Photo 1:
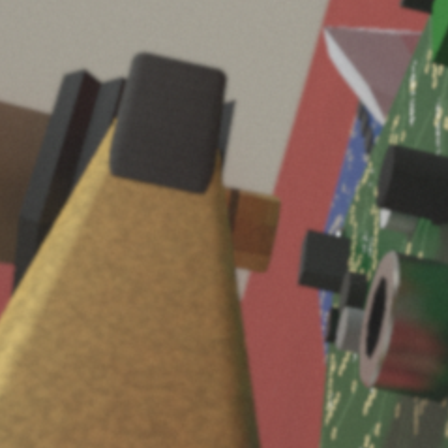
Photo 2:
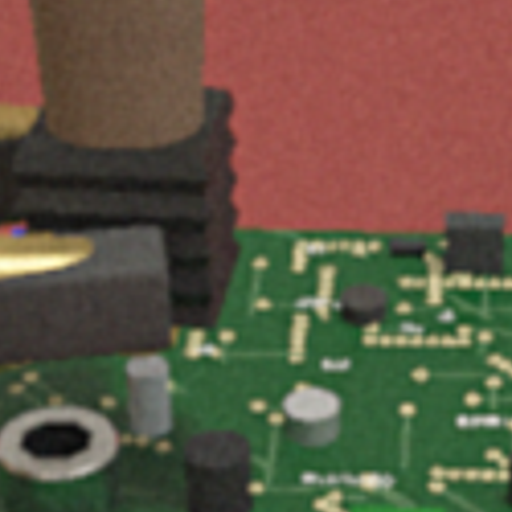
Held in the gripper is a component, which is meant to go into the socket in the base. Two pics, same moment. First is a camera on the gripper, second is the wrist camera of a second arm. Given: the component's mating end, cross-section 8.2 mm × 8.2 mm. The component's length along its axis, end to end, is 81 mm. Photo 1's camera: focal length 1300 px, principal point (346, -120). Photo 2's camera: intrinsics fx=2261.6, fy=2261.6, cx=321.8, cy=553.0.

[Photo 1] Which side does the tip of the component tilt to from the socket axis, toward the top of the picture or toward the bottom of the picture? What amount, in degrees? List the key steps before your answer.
Tip at (273, 234)
30 mm back along its center line: (12, 184)
If it were straight, that would be at (13, 177)
The difference has a component of 7.1 px toward the bottom of the picture
At about 9.29 px/mm, that's 7.1 / 9.29 = 0.8 mm
Its tail end leans asin(0.8 / 30) = 2° that way, so its tip points toward the top of the picture
Answer: Up, 2°

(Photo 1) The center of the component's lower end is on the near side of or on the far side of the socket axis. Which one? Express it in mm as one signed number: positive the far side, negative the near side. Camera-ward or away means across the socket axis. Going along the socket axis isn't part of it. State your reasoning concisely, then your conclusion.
Photo 1: tip at (273, 234), socket at (376, 317)
Photo 2: tip at (140, 340), socket at (56, 440)
Let g be the gap along the axis, d the offset away from photo 1's camera, and s the offset downward in photo 1
s ≈ -6.2 mm
In photo 1 it looks 13.3 mm out along the axis: 0.98 g + 0.2 d = 13.3
In photo 2 it looks 10.6 mm across the axis (right is positive): 0.75 d - 0.66 s = 10.6
Solving: g = 11.8 mm, d = 8.7 mm
Answer: 8.7
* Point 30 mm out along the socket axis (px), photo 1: (102, 257)
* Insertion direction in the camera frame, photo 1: [0.96, 0.24, 0.11]
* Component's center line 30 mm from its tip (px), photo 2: (123, 93)
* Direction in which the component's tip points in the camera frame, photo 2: [0.01, 0.82, 0.58]
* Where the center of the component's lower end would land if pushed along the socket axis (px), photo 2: (146, 426)
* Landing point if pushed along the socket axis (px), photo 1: (372, 257)
